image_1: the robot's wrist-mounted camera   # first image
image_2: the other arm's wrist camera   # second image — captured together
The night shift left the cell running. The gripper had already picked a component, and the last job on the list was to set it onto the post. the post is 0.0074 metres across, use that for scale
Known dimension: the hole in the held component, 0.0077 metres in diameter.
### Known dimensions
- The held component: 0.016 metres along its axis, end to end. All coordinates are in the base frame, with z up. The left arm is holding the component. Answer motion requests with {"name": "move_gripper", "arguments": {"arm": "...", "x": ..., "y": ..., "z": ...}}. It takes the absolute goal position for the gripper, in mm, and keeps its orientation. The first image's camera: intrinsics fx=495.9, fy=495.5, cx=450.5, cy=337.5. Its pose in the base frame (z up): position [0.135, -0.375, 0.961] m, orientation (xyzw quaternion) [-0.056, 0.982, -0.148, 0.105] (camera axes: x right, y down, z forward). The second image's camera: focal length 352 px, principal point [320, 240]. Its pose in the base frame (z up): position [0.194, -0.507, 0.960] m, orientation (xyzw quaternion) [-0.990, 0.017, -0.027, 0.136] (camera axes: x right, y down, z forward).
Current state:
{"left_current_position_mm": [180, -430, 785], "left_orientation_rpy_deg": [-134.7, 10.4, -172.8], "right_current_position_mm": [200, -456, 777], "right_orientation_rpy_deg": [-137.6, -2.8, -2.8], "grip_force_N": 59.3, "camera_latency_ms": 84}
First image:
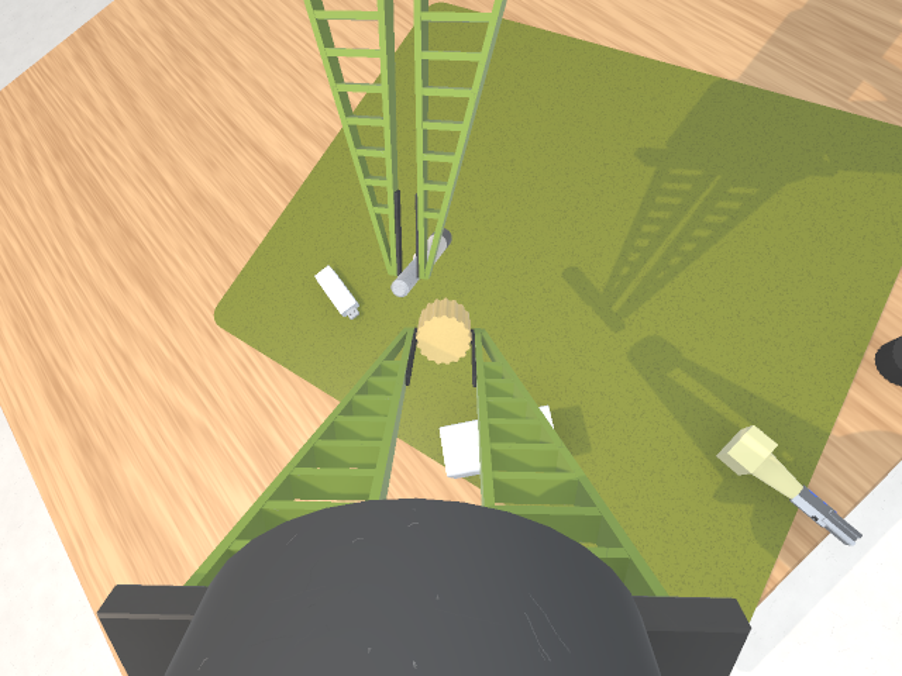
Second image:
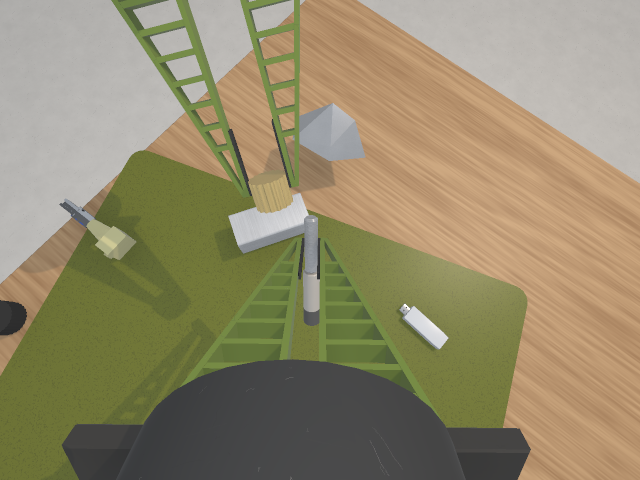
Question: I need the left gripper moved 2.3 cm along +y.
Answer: {"name": "move_gripper", "arguments": {"arm": "left", "x": 180, "y": -407, "z": 785}}
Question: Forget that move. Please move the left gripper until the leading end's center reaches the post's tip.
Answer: {"name": "move_gripper", "arguments": {"arm": "left", "x": 199, "y": -440, "z": 791}}
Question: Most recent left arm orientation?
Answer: [-134.7, 10.4, -172.8]
